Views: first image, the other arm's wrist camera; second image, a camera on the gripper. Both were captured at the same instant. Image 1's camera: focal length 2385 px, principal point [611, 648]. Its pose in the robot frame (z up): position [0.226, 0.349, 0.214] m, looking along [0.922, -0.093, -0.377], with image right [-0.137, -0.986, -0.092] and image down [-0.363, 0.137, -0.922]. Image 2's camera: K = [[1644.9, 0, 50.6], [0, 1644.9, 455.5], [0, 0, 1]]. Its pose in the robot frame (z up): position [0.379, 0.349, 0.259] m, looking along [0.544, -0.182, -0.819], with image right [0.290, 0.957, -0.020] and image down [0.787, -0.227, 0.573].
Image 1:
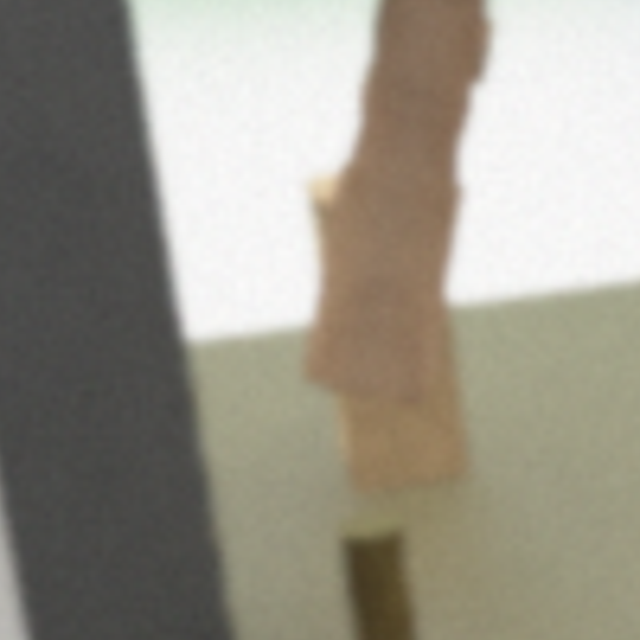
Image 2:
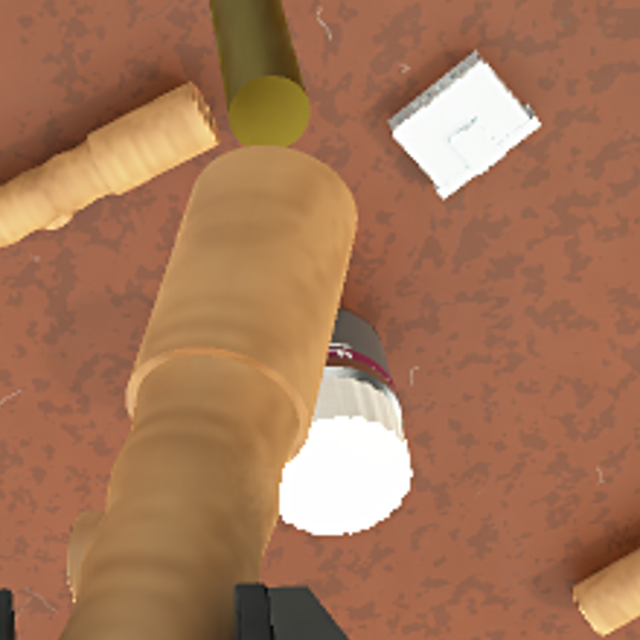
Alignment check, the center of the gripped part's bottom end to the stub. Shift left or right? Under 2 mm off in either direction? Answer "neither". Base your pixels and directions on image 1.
neither
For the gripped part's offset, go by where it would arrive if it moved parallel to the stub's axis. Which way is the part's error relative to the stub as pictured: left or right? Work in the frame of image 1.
Right
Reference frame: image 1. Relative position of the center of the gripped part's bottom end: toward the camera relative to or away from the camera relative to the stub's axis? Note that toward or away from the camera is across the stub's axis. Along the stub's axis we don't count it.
Away
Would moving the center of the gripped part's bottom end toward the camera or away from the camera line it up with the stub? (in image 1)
Toward
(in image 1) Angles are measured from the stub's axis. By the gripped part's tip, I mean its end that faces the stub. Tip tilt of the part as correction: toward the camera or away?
As correction, the tip should be tilted 10° away from the camera.
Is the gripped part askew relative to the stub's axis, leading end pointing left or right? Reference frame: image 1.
Left
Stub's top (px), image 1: [370, 525]
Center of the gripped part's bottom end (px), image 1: [364, 390]
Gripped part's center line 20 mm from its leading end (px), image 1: [405, 163]
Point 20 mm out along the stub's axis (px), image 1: [340, 307]
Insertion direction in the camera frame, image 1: [0.09, 0.92, 0.38]
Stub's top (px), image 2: [269, 114]
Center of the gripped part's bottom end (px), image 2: [274, 209]
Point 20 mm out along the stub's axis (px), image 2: [297, 242]
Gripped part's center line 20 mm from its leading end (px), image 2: [213, 425]
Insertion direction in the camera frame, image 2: [0.02, -0.57, 0.82]
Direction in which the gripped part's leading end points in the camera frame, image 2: [0.26, -0.74, 0.62]
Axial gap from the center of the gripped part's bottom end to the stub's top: 12.0 mm
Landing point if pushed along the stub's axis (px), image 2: [259, 135]
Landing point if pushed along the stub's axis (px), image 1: [381, 519]
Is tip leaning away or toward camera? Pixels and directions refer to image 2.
toward
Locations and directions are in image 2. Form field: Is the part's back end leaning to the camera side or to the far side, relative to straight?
The back end leans 11° to the far side.
